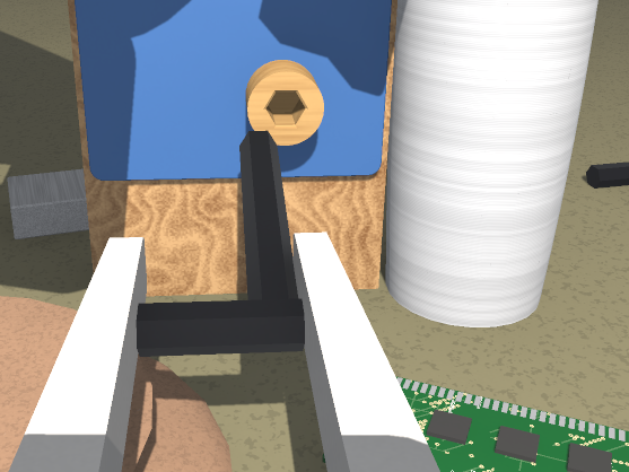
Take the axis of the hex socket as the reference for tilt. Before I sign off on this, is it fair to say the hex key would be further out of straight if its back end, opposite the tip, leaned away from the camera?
Yes
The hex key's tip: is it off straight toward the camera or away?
Toward, by 9°.
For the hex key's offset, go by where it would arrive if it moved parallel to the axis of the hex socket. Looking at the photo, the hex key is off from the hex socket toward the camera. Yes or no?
No
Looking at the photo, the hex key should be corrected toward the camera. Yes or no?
Yes
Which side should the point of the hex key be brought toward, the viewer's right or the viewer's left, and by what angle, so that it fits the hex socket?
The viewer's left, 2°
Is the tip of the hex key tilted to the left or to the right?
The tip is tilted to the right.
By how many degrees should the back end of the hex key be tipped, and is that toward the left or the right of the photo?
2°, toward the right.
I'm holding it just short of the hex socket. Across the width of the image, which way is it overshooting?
To the left.
